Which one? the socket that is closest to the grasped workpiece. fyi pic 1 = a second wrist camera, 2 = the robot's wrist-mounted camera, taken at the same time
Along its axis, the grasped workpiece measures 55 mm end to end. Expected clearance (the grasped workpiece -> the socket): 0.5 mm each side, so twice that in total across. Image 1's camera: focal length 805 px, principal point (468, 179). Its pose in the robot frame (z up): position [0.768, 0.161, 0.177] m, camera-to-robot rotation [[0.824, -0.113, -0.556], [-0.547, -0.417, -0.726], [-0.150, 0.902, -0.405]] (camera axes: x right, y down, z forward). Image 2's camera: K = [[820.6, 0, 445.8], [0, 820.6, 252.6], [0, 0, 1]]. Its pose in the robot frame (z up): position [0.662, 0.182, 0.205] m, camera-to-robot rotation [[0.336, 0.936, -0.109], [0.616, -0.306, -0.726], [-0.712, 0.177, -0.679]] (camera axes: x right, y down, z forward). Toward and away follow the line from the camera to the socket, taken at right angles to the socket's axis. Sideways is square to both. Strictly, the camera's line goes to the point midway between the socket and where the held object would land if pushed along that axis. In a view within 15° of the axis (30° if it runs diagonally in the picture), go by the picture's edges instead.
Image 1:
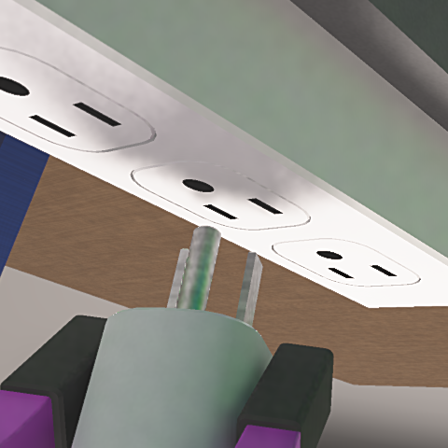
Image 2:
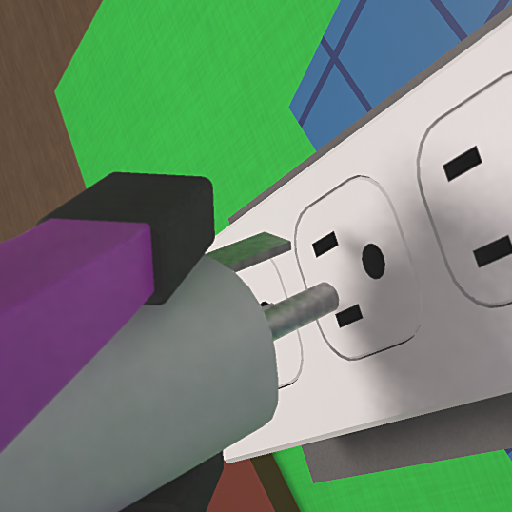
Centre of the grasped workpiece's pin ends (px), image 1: (216, 244)
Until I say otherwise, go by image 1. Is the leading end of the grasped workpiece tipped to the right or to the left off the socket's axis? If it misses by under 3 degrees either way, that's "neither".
Left
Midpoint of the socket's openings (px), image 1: (222, 198)
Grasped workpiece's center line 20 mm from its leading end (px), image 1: (193, 348)
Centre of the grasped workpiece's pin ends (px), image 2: (304, 285)
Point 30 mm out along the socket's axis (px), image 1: (175, 356)
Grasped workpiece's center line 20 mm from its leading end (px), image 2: (196, 333)
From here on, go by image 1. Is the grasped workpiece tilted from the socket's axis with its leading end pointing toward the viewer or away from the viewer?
Away
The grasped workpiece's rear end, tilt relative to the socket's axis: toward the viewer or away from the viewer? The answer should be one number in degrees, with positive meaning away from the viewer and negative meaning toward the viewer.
-8
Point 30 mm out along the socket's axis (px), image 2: (181, 313)
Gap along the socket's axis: 8.6 mm
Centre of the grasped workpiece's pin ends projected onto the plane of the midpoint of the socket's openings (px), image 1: (228, 202)
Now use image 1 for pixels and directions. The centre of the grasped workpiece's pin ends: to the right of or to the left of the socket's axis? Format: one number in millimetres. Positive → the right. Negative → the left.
1.3
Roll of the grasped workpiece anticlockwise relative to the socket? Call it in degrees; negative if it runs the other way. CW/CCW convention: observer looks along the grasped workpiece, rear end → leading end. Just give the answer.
-34
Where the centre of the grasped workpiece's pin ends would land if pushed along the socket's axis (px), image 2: (348, 274)
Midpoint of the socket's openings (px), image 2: (353, 271)
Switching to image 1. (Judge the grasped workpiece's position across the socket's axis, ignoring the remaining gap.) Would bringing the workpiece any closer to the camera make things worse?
No
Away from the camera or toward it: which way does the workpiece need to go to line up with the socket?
toward
